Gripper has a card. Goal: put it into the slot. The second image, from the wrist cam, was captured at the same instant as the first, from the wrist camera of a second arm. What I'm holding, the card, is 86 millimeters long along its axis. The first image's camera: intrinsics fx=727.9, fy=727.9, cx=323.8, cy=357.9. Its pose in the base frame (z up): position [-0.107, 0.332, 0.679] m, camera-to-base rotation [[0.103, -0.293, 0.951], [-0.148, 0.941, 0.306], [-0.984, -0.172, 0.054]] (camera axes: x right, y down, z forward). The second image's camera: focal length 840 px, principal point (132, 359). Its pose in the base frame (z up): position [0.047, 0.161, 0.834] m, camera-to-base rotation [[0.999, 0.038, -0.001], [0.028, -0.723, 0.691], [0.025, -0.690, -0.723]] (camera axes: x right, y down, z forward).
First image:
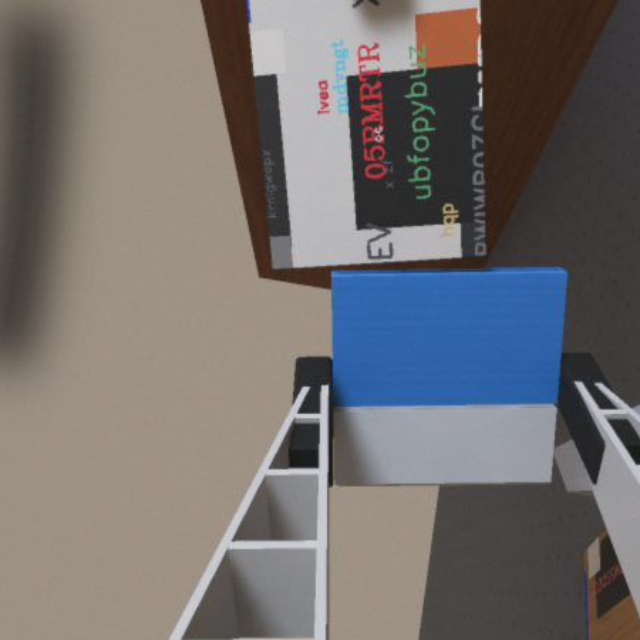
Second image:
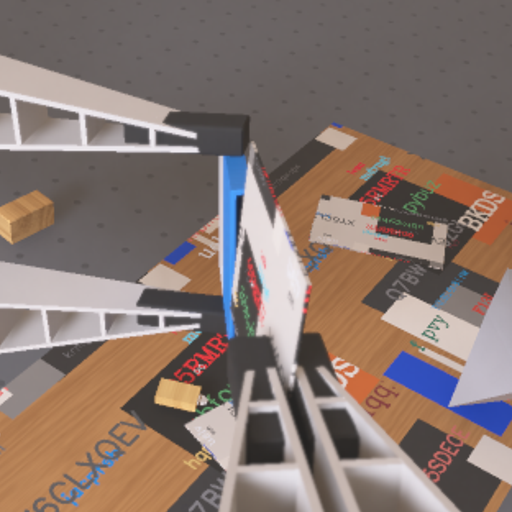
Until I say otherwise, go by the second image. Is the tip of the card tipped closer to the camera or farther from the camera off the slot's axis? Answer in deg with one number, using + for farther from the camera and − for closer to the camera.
3.0
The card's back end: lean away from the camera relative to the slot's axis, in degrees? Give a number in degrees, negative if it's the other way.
-3.0
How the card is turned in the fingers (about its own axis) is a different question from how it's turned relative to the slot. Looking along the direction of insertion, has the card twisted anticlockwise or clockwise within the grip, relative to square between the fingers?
clockwise
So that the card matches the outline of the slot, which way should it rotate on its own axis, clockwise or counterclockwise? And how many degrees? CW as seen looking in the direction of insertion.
Counterclockwise, 6.1°
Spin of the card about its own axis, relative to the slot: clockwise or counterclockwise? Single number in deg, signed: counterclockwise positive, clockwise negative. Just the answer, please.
-6.1
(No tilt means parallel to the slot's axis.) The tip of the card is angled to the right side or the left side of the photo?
It is angled to the left side.
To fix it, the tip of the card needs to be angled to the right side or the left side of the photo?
It needs to be angled to the right side.
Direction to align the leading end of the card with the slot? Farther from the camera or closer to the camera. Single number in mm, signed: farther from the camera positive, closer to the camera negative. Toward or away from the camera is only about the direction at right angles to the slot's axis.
17.7
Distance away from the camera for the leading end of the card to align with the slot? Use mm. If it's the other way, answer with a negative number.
17.7
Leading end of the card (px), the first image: (377, 262)
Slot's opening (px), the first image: (447, 270)
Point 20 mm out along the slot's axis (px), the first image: (449, 190)
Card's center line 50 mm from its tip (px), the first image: (364, 52)
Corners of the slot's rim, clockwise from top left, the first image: (336, 271), (556, 267), (560, 270), (336, 273)
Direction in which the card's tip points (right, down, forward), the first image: [0.08, 0.96, 0.25]
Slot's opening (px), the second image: (240, 277)
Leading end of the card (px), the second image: (241, 229)
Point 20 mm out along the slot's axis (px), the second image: (245, 312)
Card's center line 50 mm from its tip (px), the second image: (265, 313)
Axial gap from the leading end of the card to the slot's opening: 2.4 mm
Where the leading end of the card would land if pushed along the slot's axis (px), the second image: (240, 226)
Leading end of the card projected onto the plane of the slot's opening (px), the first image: (377, 272)
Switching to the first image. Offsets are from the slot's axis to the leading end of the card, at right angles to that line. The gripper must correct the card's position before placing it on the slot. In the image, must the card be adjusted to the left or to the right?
To the right
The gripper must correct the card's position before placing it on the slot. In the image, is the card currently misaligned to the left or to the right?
To the left
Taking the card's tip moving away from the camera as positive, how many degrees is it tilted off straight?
-1.8°
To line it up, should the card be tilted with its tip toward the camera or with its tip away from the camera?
Tilt it 1.8° with its tip away from the camera.
